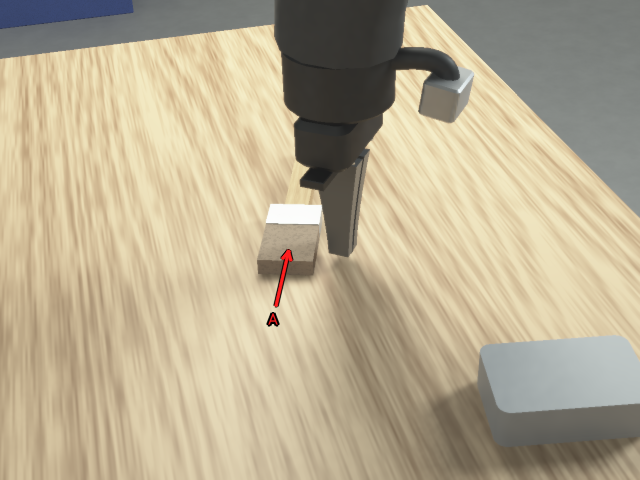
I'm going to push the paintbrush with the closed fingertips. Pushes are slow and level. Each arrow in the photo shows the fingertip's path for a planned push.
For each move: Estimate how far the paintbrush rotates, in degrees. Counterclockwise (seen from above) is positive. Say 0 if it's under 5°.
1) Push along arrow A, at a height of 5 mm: 0
